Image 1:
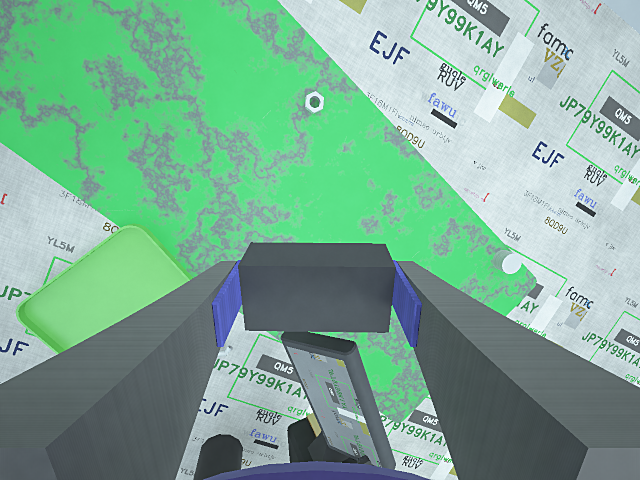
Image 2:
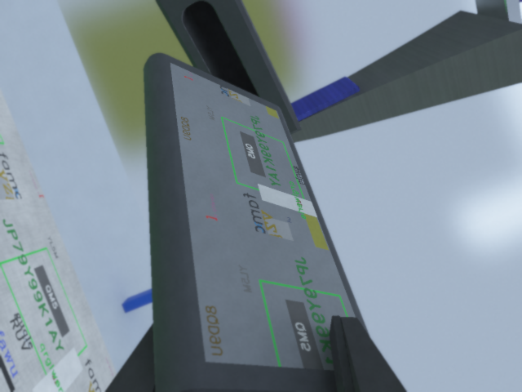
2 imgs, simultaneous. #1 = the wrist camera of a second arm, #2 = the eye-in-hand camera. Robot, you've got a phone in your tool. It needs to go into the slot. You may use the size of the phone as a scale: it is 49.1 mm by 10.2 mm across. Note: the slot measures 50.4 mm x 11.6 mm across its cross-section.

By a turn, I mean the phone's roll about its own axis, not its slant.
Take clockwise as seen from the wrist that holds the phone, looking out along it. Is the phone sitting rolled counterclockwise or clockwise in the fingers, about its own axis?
clockwise

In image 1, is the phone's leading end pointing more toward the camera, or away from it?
toward
